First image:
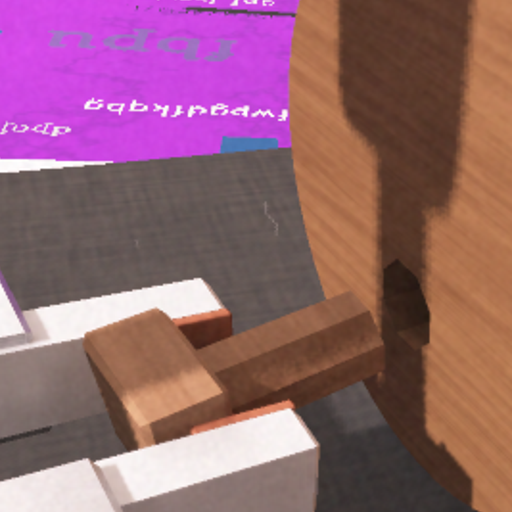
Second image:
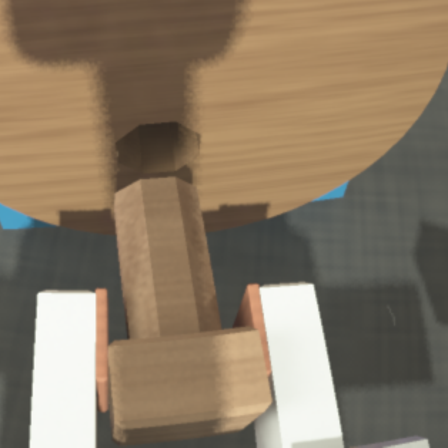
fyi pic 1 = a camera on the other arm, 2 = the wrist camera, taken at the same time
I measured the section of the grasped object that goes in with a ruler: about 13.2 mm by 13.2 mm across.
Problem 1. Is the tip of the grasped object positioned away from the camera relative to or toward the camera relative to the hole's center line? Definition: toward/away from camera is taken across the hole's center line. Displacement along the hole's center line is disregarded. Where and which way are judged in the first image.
Away
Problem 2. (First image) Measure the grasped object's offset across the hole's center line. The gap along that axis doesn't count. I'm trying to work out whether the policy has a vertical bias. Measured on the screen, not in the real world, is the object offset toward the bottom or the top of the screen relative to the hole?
Bottom
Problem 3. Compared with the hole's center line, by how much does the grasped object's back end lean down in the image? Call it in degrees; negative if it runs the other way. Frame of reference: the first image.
+4.3
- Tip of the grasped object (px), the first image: [361, 333]
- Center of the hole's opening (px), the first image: [406, 305]
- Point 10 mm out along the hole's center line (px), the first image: [350, 323]
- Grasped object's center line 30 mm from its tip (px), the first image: [182, 407]
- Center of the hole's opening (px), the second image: [158, 148]
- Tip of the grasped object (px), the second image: [154, 198]
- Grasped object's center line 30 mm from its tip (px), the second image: [179, 377]
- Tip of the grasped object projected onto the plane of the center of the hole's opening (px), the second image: [151, 161]
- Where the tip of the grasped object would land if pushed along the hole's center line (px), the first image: [401, 320]
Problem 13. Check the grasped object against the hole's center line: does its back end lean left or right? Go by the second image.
Right
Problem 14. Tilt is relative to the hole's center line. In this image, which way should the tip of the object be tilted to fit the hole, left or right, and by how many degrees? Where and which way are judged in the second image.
Right, 1.8 degrees
